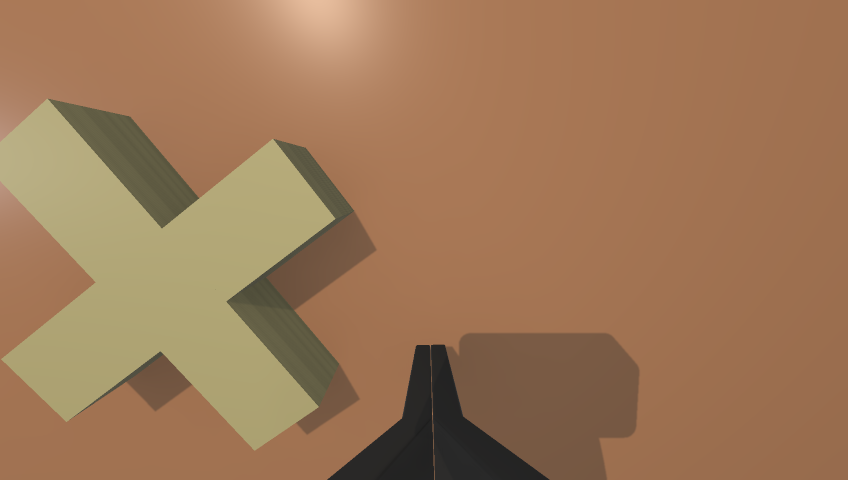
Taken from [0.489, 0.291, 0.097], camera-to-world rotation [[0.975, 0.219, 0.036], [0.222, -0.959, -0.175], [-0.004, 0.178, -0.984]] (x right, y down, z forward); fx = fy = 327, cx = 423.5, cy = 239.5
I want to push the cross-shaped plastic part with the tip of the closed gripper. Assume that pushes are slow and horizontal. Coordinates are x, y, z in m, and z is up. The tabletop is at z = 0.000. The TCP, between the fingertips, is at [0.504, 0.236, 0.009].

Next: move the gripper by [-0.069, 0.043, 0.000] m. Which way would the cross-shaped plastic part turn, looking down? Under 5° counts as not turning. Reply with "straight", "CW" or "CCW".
CCW
